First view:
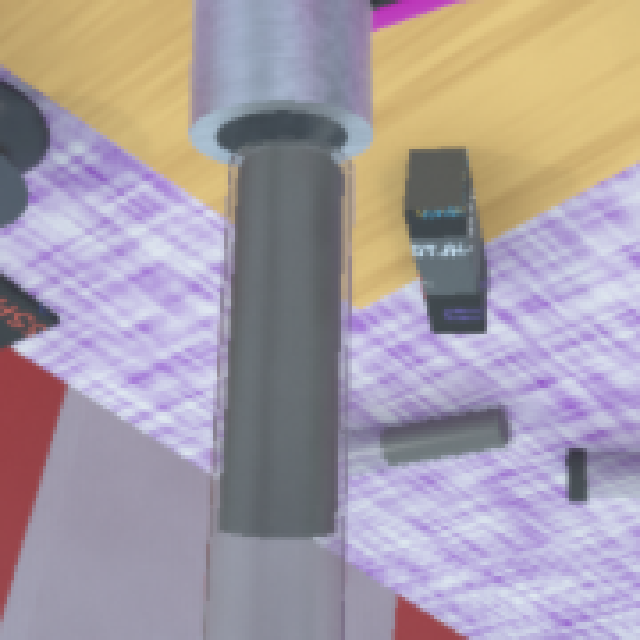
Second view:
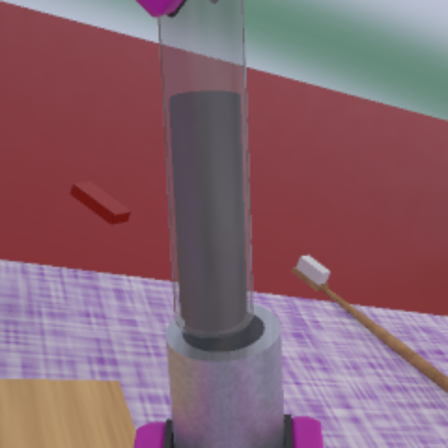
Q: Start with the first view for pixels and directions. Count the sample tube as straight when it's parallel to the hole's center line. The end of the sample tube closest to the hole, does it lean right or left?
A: It leans right.
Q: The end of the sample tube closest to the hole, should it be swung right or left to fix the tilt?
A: It should be swung left.
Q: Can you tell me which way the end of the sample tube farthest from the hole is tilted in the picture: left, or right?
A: Left
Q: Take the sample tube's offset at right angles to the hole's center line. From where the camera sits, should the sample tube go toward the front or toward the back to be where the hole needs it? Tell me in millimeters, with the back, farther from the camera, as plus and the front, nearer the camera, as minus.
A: -1 mm
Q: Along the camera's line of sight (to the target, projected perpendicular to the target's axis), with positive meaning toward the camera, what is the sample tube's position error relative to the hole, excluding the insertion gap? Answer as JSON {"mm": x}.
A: {"mm": -1}
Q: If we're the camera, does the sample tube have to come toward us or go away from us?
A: toward us
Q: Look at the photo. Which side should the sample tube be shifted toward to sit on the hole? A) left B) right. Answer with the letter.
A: A
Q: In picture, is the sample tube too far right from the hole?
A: Yes
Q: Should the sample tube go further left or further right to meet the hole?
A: left
